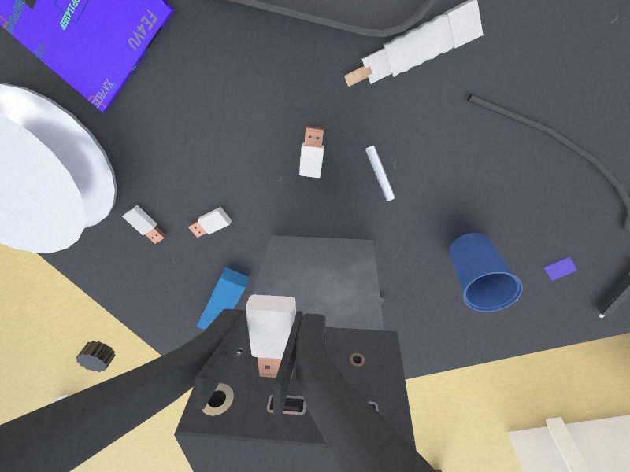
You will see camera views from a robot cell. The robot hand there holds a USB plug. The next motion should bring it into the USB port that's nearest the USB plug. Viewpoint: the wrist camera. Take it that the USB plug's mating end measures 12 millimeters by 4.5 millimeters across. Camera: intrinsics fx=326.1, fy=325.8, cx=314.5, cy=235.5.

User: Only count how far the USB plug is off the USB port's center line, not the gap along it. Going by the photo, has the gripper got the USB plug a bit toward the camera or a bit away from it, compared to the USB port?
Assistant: A bit away from the camera, 6 mm.
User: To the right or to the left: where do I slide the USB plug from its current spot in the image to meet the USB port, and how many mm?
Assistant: To the right, 2 mm
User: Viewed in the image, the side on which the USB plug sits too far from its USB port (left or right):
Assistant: Left
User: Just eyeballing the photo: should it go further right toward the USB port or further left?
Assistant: It should go further right.
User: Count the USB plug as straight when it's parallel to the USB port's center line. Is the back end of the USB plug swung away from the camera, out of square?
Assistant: Yes
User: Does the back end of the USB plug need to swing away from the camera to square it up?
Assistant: No
